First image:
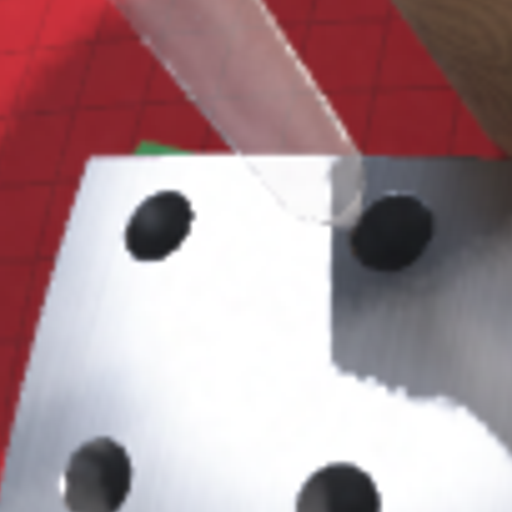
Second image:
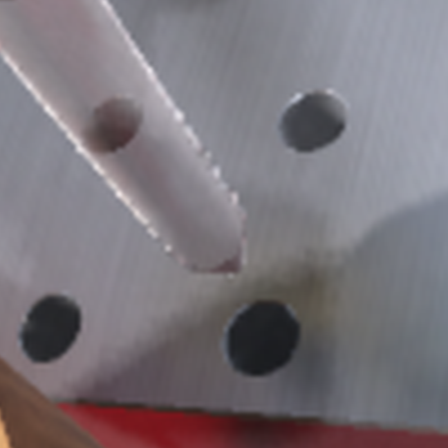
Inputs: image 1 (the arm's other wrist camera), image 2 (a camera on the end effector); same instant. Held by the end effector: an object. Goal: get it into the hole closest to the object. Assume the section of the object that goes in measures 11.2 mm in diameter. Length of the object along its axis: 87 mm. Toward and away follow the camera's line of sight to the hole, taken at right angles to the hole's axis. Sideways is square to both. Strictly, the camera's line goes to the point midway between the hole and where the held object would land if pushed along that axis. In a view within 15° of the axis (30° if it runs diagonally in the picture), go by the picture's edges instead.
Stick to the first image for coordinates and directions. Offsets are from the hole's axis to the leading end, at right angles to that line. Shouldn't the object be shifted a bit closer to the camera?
No
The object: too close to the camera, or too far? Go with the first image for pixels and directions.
Too close
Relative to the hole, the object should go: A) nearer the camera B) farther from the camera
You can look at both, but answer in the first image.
B
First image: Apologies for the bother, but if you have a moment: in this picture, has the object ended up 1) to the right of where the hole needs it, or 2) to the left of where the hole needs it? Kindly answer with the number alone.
2
